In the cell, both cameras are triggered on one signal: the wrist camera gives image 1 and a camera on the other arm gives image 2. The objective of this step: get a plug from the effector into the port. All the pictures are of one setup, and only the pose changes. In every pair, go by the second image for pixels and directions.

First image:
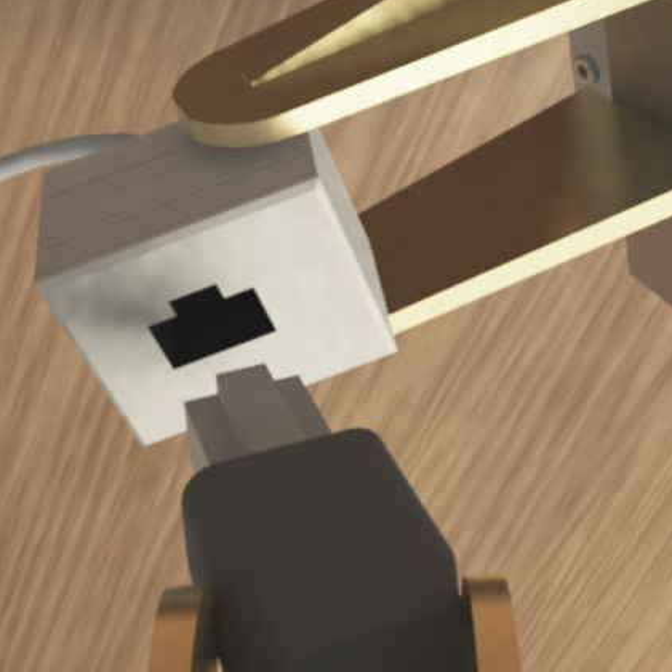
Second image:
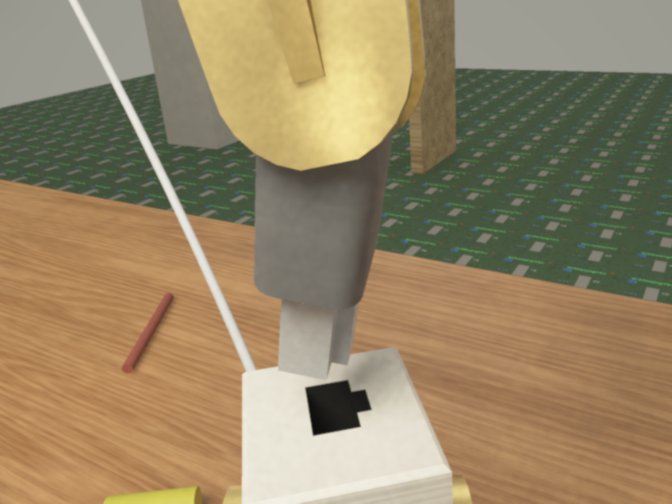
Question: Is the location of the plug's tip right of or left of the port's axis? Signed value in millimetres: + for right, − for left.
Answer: -1.8
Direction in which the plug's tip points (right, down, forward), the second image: [-0.11, 0.84, 0.53]

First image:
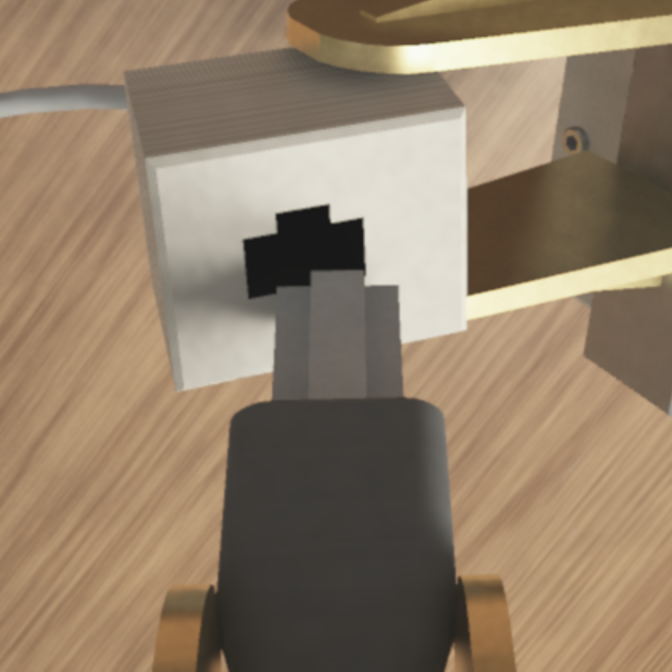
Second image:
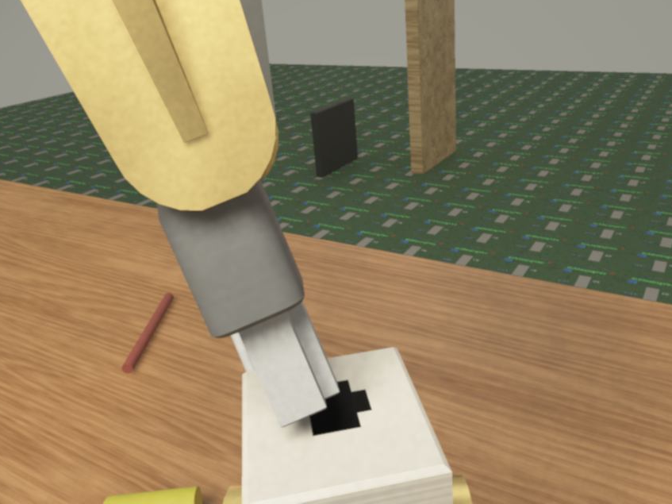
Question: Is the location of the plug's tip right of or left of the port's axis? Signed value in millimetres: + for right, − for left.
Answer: -4.0
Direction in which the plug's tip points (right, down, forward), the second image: [0.37, 0.92, 0.12]

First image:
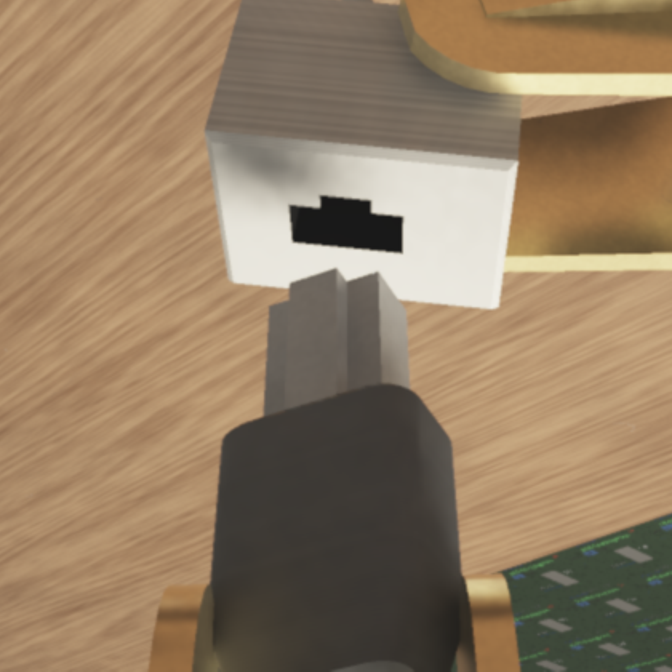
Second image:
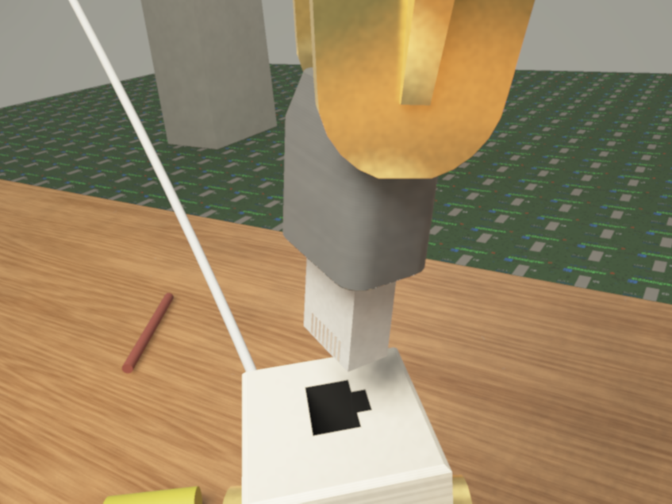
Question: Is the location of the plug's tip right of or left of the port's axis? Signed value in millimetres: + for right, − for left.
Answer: 2.8
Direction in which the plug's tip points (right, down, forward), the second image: [-0.08, 0.89, 0.45]

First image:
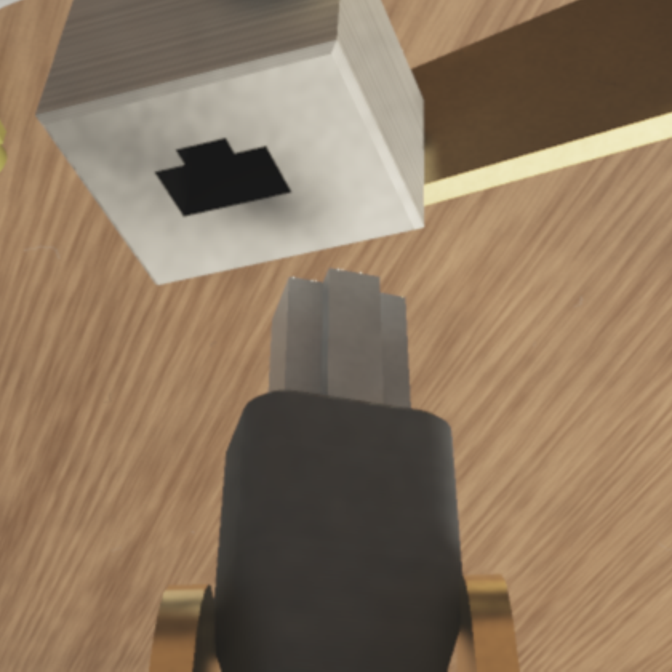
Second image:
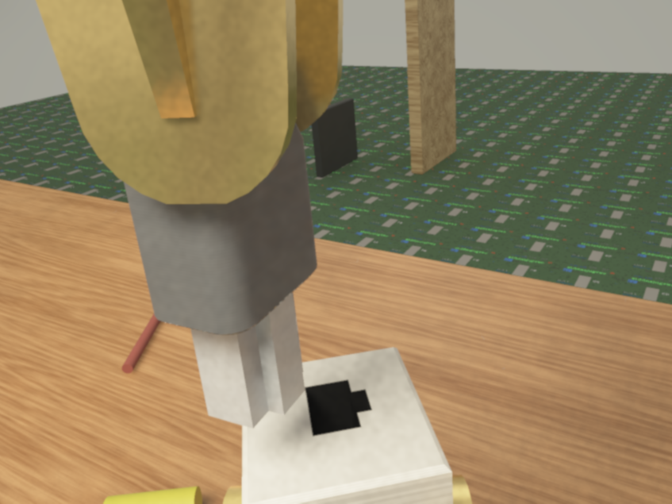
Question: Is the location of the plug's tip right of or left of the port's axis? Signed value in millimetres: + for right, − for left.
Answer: -9.7
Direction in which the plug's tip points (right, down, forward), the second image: [0.07, 0.92, 0.38]
